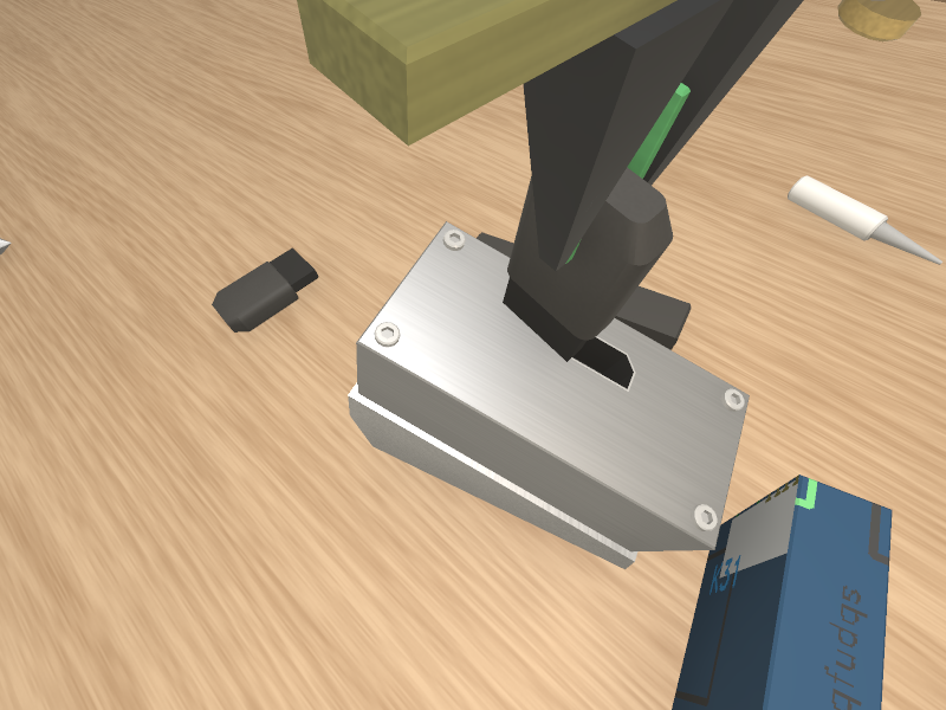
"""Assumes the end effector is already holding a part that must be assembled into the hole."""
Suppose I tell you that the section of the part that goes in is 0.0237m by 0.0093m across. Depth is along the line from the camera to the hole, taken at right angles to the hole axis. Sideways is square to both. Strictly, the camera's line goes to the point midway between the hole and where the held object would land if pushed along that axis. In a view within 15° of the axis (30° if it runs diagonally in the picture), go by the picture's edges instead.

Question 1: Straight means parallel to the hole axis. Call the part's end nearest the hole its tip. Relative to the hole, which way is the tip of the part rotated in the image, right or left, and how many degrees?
Right, 6 degrees
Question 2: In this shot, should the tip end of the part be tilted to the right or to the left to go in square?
It should be tilted to the left.
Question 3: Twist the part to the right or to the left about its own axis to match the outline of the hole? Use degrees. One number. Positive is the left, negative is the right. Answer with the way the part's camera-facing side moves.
-19
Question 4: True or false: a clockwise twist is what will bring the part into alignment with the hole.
False
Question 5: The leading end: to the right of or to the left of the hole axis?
Left
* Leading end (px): [545, 321]
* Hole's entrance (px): [594, 353]
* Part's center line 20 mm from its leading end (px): [565, 280]
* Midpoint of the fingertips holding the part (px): [585, 235]
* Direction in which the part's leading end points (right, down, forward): [-0.08, 0.41, 0.91]
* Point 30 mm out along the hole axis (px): [656, 299]
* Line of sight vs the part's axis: 31°
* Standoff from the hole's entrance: 3.7 mm
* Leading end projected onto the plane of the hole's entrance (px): [540, 327]
